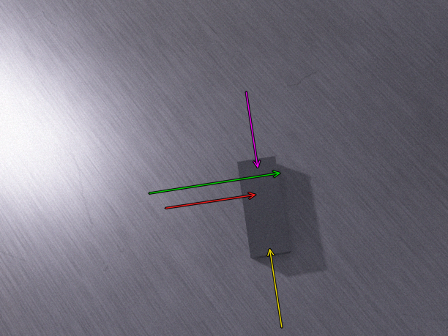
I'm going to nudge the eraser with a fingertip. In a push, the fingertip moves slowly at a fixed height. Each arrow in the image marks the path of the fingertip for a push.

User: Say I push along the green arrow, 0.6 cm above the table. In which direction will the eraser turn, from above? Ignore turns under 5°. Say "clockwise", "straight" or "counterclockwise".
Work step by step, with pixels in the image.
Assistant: The push goes from [149, 193] to [279, 173].
In the image, it goes mostly right.
The center of mass is at [263, 207].
The push's line passes above the center of mass.
Pushing right, above the center of mass, turns it clockwise.
Answer: clockwise
